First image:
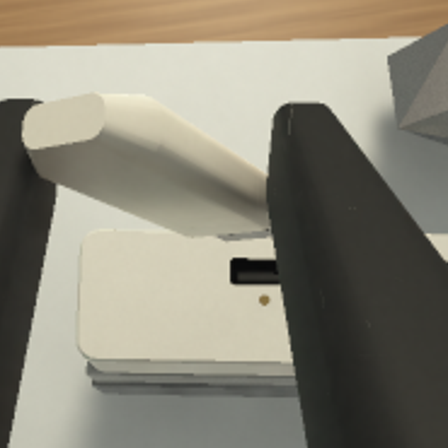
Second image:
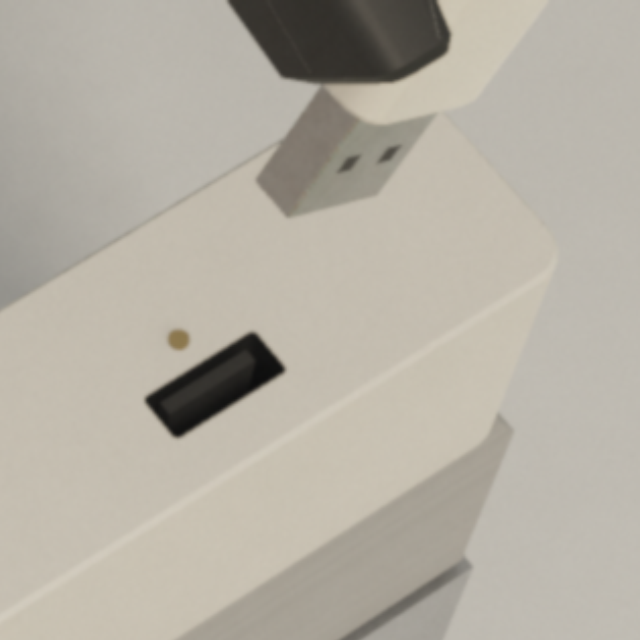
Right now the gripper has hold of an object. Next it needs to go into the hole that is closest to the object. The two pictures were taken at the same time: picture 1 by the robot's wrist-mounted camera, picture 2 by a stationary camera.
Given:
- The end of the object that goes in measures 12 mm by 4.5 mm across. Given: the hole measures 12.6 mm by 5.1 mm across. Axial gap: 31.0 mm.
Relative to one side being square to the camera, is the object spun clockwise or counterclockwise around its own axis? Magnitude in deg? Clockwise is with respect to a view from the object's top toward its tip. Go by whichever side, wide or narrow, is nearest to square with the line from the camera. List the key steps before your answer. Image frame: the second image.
Across its tip, its midline runs from [298, 169] to [332, 209]
Square to the camera, that would run from [292, 173] to [338, 205]
So it's rolled about 24° clockwise
Final answer: 24° clockwise
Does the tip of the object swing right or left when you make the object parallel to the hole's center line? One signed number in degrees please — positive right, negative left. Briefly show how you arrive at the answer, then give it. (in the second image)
Tip at [315, 189]
10 mm back along its center line: [379, 100]
If it were straight, that would be at [333, 121]
The difference has a component of 39.5 px right
At about 12.78 px/mm, that's 39.5 / 12.78 = 3.1 mm
Its top leans asin(3.1 / 10) = 18° that way, so its tip points left
Final answer: 18
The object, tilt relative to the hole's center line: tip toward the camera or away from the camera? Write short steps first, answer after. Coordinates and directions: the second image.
Tip at [315, 189]
10 mm back along its center line: [379, 100]
If it were straight, that would be at [333, 121]
The difference has a component of 40.5 px away from the camera
At about 10.65 px/mm, that's 40.5 / 10.65 = 3.8 mm
Its top leans asin(3.8 / 10) = 22° that way, so its tip points toward the camera
Final answer: Toward
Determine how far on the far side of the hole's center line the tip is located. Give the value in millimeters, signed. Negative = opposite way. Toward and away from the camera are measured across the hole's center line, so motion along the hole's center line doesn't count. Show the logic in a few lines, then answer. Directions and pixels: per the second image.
The second image: tip at [315, 189], hole at [215, 384]
The first image: tip at [260, 224], hole at [263, 271]
Let g be the gap along the axis, d the offset away from the second image's camera, and s the offset to the right in the second image
s ≈ 4.1 mm
In the second image it looks 17.2 mm out along the axis: 0.5 g + 0.87 d - 0.01 s = 17.2
In the first image it looks 5.8 mm out along the axis: 0.22 g - 0.94 d + 0.27 s = 5.8
Solving: g = 30.7 mm, d = 2.2 mm
Final answer: 2.2
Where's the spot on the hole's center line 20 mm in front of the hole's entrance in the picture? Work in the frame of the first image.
[278, 250]
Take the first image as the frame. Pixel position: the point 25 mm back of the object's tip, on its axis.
[185, 185]
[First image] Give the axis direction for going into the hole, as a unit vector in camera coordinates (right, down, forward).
[0.02, 0.31, 0.95]
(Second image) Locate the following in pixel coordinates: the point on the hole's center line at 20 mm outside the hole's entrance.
[243, 268]
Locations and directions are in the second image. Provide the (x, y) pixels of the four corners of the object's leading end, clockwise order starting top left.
[251, 181], [343, 158], [377, 197], [286, 220]
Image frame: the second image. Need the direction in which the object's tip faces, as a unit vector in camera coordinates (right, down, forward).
[-0.41, 0.63, 0.66]
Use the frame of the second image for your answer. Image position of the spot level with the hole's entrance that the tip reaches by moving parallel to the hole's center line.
[264, 376]
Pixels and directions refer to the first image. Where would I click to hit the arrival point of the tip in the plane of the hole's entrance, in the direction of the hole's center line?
[241, 262]
